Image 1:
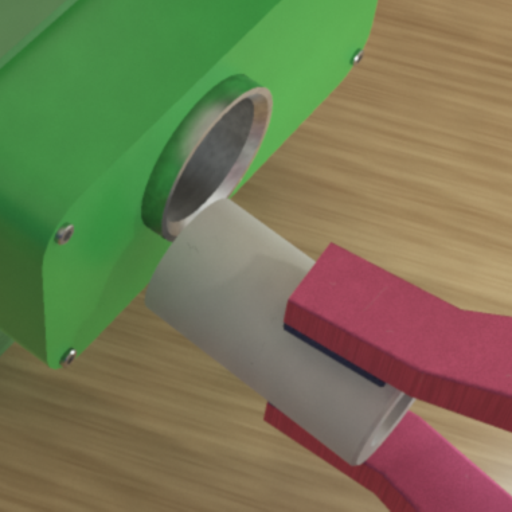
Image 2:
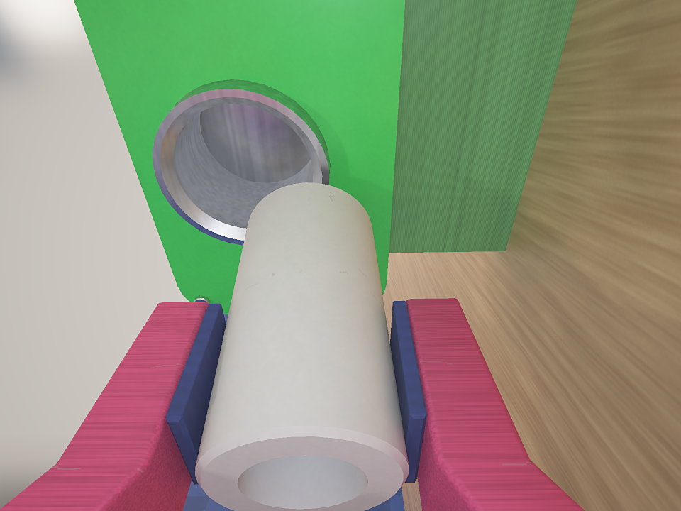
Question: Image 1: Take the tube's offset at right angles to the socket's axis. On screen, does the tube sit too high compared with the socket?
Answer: No
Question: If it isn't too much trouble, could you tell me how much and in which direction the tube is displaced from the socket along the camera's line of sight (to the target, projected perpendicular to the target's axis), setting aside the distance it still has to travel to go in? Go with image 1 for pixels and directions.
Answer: 5.2 mm away from the camera
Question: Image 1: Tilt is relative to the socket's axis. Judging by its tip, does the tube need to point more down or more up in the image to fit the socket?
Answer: down
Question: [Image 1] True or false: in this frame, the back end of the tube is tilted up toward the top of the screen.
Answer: False
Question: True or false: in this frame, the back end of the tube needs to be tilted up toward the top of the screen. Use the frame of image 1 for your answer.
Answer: True
